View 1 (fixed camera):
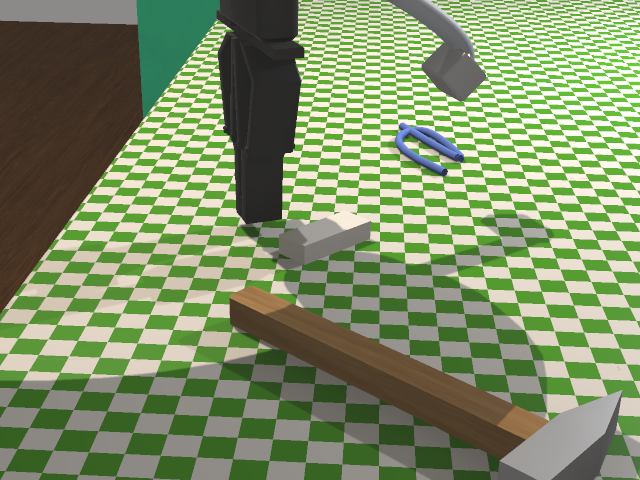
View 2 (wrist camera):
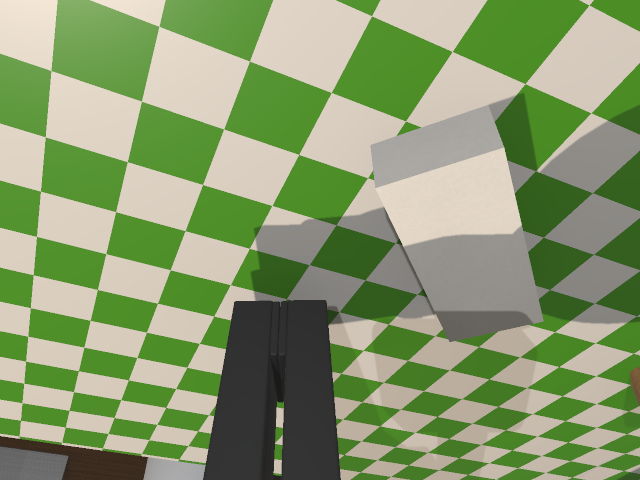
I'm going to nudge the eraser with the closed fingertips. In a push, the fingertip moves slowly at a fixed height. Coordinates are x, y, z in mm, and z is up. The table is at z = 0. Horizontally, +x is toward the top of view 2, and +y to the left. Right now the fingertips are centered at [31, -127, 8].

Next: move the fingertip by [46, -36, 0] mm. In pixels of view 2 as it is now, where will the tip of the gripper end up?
[457, 194]

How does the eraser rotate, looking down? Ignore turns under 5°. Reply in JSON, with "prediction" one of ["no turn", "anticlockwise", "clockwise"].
{"prediction": "clockwise"}

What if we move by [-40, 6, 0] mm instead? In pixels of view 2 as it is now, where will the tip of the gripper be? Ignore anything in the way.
[269, 399]
